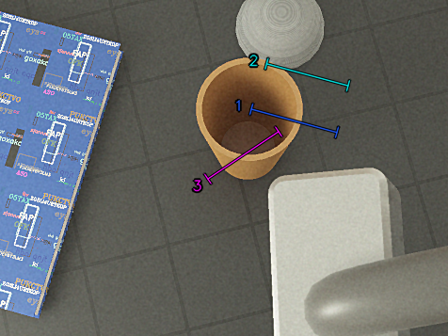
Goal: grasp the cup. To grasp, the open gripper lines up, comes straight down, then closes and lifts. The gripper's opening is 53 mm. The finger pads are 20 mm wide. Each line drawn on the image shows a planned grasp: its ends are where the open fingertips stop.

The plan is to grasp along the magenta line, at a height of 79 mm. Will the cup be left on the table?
Yes.
